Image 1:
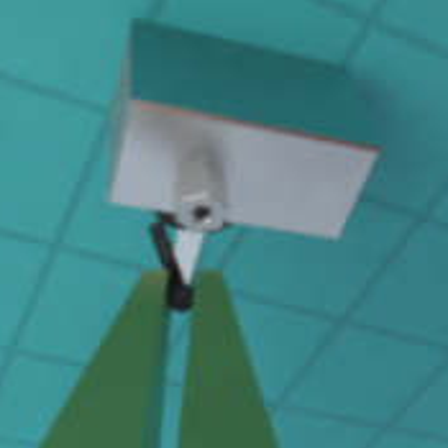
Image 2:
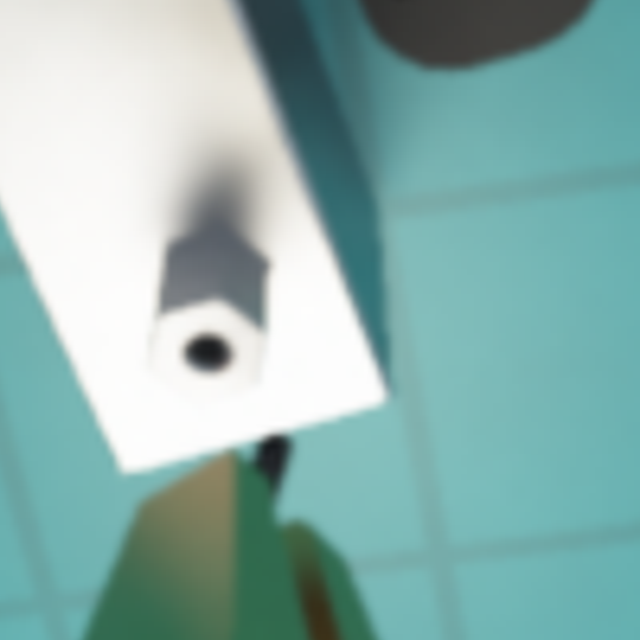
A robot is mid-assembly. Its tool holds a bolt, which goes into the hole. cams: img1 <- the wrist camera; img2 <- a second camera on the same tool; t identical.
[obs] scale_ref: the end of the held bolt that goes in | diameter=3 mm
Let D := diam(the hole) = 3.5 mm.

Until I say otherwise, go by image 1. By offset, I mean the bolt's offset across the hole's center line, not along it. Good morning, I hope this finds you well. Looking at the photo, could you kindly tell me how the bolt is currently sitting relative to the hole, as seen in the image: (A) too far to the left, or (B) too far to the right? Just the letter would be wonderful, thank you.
A
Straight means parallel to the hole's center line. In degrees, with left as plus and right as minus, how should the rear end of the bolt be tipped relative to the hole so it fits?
+13°
